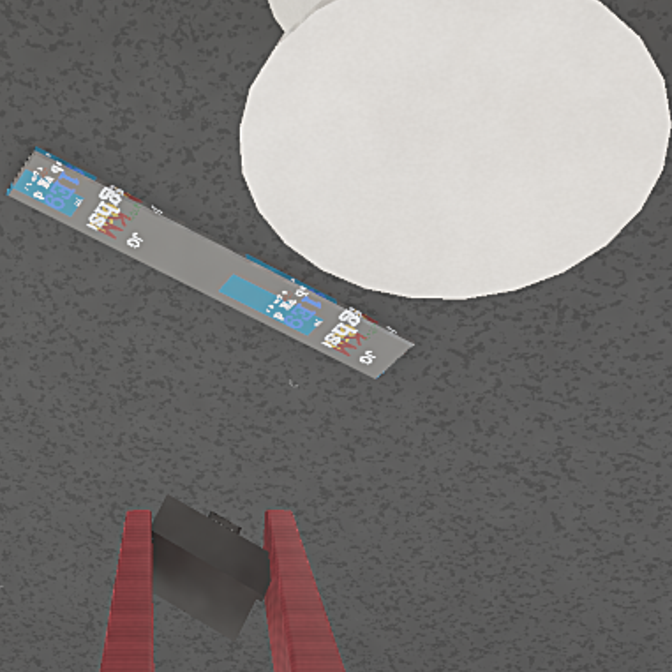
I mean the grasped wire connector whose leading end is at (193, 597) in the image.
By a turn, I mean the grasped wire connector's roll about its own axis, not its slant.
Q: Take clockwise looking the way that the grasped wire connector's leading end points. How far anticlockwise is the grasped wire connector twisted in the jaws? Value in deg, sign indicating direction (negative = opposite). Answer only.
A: -28
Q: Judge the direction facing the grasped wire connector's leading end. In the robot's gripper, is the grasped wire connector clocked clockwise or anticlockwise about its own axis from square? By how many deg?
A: anticlockwise, 28 deg
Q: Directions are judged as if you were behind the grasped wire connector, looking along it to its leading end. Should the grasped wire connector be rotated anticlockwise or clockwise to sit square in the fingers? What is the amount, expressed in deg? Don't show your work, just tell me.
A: anticlockwise, 28 deg
